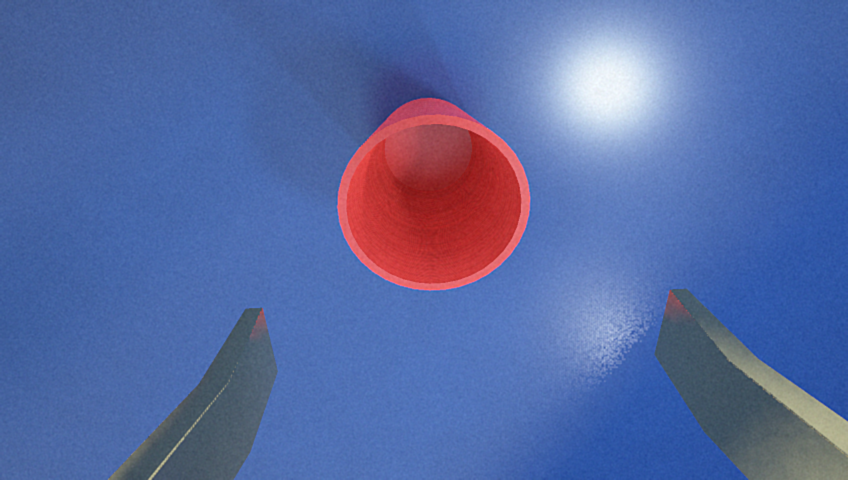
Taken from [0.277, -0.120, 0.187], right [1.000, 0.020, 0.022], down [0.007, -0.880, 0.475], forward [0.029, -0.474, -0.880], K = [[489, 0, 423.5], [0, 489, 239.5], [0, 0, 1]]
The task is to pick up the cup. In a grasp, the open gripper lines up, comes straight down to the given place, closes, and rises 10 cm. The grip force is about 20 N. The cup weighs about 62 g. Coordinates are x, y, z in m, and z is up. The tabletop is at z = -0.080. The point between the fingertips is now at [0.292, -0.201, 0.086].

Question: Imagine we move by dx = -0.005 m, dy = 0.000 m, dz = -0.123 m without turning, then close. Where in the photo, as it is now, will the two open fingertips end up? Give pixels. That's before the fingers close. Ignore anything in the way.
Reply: [324, 173] and [536, 163]

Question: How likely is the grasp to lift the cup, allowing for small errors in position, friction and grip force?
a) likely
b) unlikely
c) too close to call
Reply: a

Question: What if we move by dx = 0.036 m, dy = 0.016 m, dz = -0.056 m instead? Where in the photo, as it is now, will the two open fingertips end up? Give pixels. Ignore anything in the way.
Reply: [411, 200] and [703, 187]

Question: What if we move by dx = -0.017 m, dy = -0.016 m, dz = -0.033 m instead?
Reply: [250, 313] and [556, 299]

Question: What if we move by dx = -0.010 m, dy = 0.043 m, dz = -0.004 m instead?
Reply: [204, 178] and [656, 158]

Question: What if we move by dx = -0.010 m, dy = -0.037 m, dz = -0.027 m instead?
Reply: [275, 373] and [571, 360]

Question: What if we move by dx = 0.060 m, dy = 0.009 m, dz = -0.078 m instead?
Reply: [469, 194] and [726, 182]

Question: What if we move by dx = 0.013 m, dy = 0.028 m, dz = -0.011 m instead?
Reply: [317, 226] and [719, 208]

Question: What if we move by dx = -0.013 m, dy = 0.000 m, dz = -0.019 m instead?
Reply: [241, 298] and [587, 283]

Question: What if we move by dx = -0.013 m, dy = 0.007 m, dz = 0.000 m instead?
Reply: [216, 320] and [618, 302]
